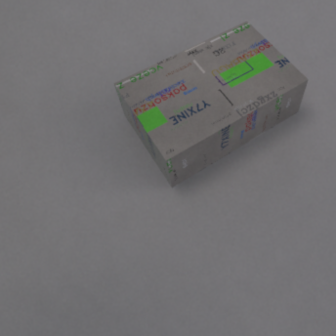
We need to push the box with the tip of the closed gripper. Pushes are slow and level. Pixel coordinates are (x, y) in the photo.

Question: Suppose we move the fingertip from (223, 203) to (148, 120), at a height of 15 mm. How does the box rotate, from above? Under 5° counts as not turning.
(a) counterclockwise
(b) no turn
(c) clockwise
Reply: c
